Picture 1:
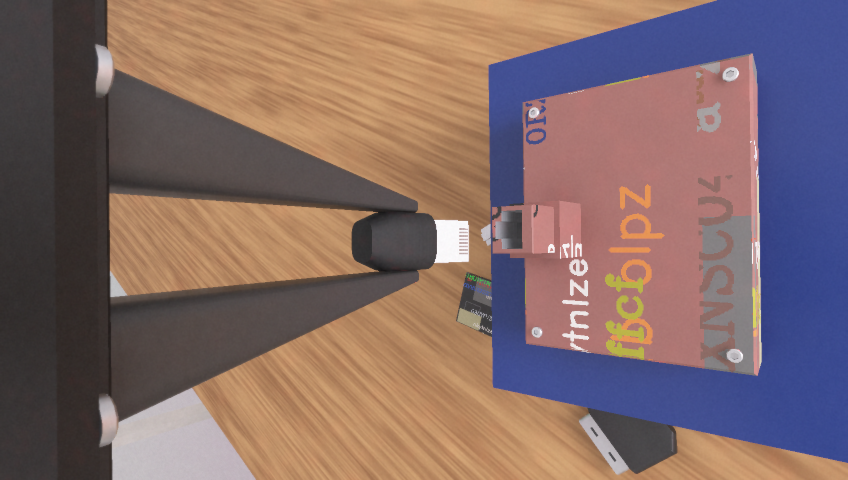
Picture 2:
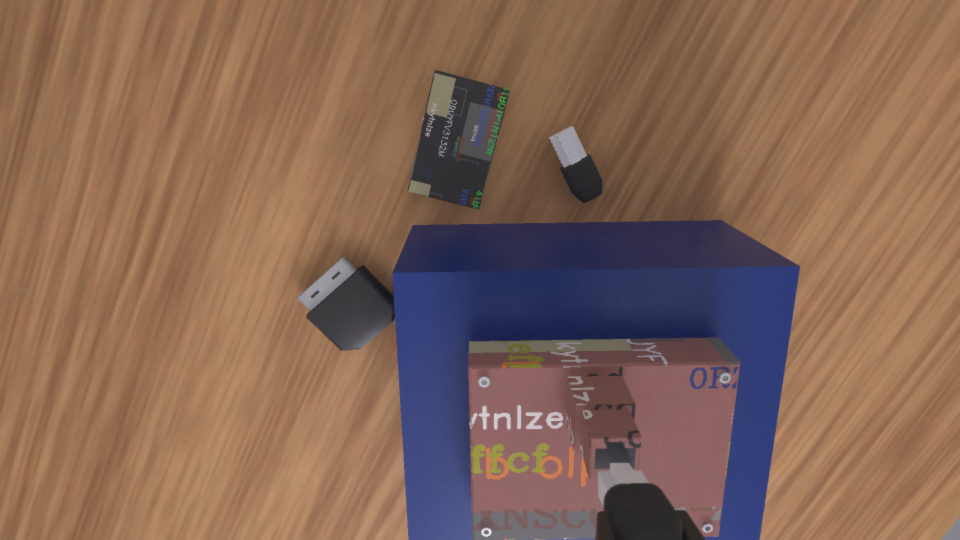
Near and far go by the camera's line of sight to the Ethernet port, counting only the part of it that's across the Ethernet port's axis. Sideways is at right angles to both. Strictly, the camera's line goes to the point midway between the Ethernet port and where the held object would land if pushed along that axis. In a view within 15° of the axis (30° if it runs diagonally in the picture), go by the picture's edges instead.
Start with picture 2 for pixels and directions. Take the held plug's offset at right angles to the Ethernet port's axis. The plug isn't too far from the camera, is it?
No, it isn't.

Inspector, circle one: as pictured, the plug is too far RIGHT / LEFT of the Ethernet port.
Left

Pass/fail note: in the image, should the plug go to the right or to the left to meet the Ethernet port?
To the right

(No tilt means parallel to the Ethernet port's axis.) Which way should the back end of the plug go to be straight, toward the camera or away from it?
Away from the camera, by 11°.

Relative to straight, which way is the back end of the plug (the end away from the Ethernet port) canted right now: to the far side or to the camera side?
Camera side

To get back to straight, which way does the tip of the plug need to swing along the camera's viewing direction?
Toward the camera

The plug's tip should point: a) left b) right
b

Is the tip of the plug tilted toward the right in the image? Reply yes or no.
no
